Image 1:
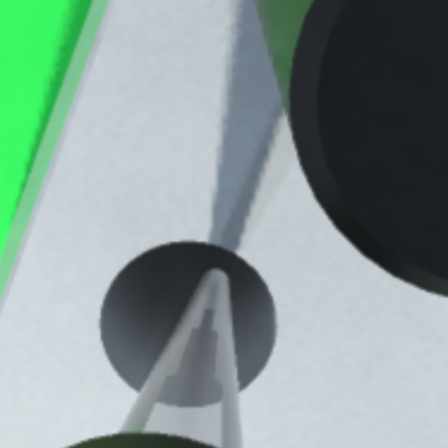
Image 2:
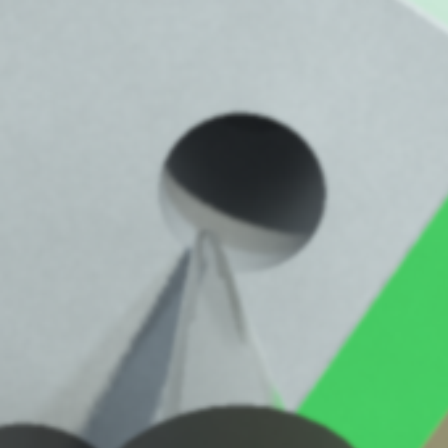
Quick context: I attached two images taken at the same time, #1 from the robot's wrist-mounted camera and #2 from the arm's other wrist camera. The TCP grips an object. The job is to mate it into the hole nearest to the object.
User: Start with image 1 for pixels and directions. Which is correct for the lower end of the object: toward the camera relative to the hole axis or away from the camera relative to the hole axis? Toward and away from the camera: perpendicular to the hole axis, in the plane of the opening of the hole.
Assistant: toward
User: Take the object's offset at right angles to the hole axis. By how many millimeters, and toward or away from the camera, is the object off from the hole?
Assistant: 4.0 mm toward the camera.
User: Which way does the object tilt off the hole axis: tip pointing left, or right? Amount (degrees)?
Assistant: right, 5 degrees
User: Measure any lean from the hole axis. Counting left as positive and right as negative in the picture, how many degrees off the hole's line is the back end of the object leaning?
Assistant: 5°
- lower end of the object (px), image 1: (215, 282)
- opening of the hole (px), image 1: (188, 325)
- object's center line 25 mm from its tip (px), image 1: (189, 405)
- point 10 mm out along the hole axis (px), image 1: (189, 372)
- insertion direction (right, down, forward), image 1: [0.07, -0.27, 0.96]
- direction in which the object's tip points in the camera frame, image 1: [0.16, -0.26, 0.95]
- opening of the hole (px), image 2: (242, 193)
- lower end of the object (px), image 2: (206, 241)
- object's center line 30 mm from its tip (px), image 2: (220, 395)
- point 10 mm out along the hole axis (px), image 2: (238, 230)
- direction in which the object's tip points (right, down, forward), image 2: [-0.17, -0.33, 0.93]
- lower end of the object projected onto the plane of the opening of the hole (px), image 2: (208, 234)
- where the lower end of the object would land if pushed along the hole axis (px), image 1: (214, 275)
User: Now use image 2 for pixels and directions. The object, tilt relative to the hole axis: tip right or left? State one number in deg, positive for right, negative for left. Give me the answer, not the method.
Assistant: -5
